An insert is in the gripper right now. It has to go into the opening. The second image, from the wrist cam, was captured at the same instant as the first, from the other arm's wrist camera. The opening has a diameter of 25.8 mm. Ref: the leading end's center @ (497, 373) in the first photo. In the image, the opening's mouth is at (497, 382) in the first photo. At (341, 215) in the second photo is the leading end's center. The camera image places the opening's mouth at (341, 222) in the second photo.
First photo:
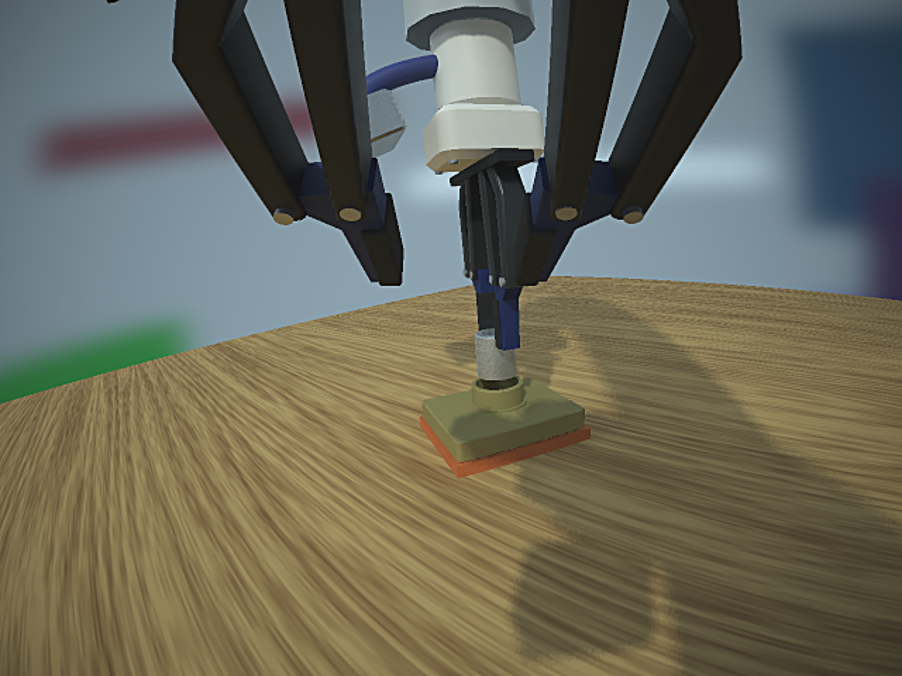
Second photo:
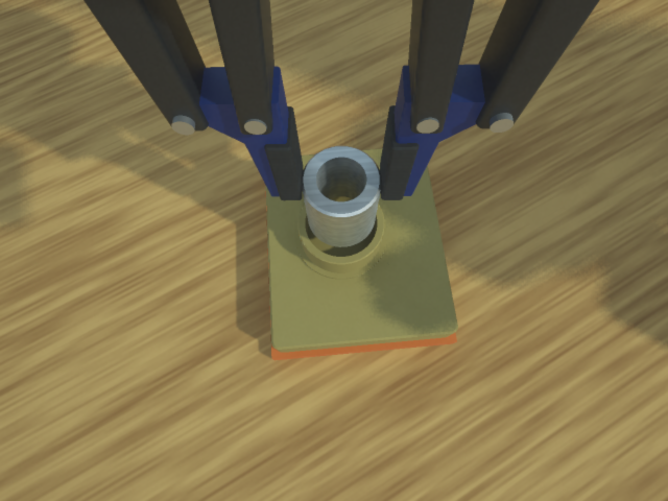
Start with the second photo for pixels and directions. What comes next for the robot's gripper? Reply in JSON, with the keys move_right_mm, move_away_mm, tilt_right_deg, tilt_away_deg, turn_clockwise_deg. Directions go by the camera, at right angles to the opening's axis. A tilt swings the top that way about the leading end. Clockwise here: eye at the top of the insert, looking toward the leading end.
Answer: {"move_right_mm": -0.1, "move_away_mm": -0.4, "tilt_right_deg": 0, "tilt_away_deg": 0, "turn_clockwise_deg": 0}
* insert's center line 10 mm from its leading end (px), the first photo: (496, 357)
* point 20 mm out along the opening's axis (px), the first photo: (495, 349)
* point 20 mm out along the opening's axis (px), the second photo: (341, 196)
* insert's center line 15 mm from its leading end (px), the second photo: (341, 195)
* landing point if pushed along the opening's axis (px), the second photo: (341, 221)
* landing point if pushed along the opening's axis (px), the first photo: (497, 382)
